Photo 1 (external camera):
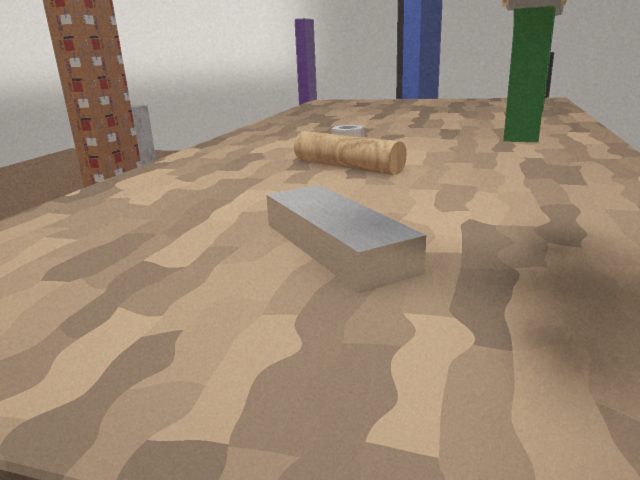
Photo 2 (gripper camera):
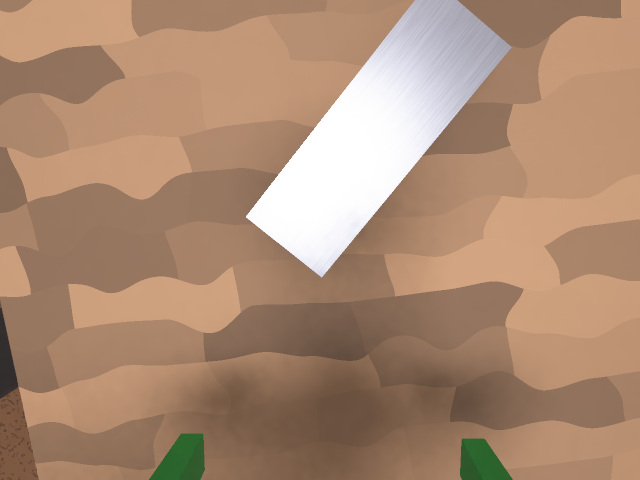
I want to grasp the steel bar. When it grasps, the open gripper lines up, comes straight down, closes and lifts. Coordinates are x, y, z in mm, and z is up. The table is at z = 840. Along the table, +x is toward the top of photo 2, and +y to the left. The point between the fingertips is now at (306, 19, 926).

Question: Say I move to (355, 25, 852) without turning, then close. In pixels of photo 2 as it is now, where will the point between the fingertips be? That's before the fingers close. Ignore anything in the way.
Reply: (319, 266)

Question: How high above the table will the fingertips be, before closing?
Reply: 12 mm

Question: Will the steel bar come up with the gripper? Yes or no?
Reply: No

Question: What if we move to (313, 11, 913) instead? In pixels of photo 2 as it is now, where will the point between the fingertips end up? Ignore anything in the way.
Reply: (354, 413)

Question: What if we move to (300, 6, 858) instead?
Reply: (358, 379)

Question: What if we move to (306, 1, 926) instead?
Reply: (388, 456)

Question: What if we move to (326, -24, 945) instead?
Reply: (491, 437)

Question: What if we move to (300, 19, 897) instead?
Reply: (331, 424)

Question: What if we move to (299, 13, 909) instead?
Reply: (346, 445)

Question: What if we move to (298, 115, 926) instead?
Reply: (43, 472)
